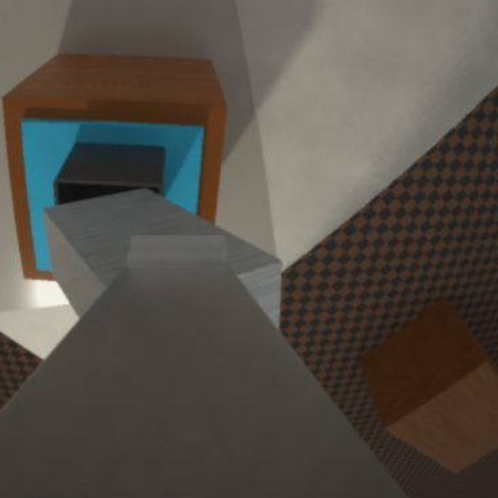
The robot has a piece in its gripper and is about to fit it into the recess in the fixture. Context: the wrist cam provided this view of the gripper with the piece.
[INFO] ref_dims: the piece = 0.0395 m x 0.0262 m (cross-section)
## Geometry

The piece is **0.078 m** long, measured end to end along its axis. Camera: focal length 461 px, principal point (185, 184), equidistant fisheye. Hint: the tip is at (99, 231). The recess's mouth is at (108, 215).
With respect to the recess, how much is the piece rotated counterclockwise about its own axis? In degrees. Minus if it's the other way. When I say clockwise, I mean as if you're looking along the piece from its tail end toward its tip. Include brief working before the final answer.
Across its tip, its midline runs from (48, 242) to (147, 220)
Matched to the recess, that would run from (48, 239) to (147, 223)
So it's rolled about 4° counterclockwise
Answer: +4

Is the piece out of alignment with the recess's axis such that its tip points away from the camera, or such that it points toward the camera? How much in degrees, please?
away, 21°

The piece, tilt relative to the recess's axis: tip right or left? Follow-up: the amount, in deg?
left, 23°

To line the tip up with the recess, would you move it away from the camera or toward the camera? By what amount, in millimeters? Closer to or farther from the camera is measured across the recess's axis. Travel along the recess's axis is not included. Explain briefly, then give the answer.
Tip at (99, 231), recess at (108, 215)
Gap along the axis ≈ 21.8 mm
Pushed straight in, it lands at (107, 202)
Its miss has a component of 11.9 px toward the camera
Scale that way ≈ 2.09 px/mm
Offset = 11.9 / 2.09 = 5.7 mm
Answer: away, 5.7 mm
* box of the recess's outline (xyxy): [57, 182, 159, 246]
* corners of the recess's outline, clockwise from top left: (57, 182), (159, 187), (157, 246), (61, 240)
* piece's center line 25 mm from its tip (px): (124, 255)
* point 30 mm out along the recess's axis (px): (97, 257)
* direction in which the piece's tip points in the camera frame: [-0.48, -0.21, 0.85]
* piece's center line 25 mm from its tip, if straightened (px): (88, 273)
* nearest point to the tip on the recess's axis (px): (100, 244)
